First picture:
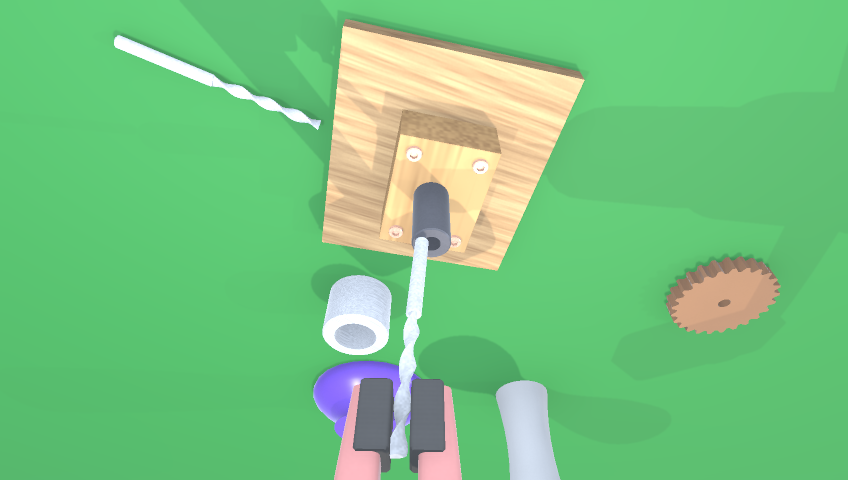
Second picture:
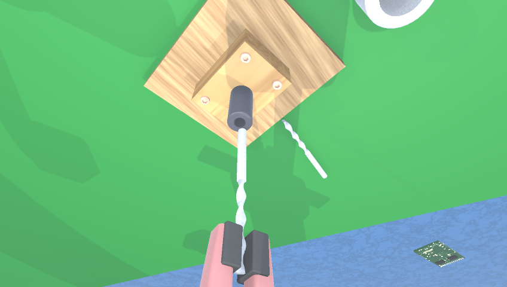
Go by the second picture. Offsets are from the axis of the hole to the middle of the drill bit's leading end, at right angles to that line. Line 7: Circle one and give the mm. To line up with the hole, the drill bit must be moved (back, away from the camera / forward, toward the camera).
Forward, toward the camera, 3.5 mm

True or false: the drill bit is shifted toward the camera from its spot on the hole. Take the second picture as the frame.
False

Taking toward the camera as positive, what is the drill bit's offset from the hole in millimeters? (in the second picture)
-3.5 mm

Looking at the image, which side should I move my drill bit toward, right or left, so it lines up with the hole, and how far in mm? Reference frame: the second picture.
Left, 1.5 mm

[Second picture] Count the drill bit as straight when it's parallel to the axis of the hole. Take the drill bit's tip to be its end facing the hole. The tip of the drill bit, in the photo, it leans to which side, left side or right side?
left

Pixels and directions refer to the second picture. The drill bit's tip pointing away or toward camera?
toward
